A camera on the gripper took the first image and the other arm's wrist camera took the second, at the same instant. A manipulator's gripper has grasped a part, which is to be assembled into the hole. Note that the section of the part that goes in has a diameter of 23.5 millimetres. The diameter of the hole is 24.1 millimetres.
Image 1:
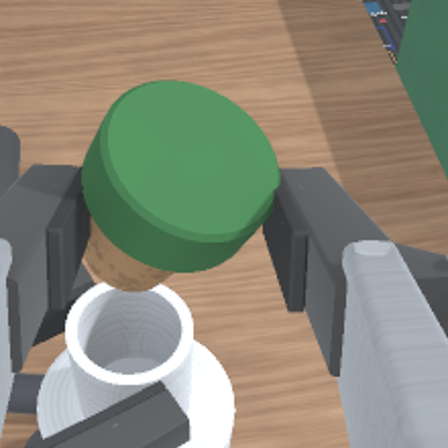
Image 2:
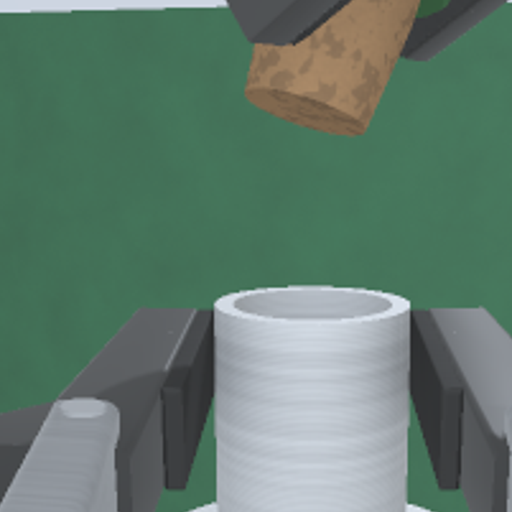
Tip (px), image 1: [127, 249]
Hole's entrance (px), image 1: [129, 329]
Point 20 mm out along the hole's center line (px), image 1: [125, 281]
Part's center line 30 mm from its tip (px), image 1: [181, 174]
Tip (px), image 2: [304, 112]
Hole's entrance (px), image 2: [312, 303]
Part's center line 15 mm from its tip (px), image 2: [333, 23]
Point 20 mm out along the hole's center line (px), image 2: [313, 172]
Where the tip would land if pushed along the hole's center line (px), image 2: [304, 301]
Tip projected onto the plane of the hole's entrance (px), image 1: [132, 322]
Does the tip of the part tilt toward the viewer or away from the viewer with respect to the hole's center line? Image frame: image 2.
Toward
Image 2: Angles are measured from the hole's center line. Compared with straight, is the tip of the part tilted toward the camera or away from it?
The tip is tilted 14° toward the camera.
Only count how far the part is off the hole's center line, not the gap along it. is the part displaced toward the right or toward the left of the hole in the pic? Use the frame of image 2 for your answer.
toward the left
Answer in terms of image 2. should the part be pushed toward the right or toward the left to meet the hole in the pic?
toward the right
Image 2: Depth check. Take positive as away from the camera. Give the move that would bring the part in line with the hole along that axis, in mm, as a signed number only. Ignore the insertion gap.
-1.7
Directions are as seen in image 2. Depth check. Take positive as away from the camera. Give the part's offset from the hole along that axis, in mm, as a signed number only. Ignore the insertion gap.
+1.7
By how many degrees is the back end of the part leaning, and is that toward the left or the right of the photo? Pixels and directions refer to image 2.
17°, toward the right.
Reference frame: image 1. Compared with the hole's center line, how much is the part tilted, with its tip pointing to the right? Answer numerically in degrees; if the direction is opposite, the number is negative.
-20
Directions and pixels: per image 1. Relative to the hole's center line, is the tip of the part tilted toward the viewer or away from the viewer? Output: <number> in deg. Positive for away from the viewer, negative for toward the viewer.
+10
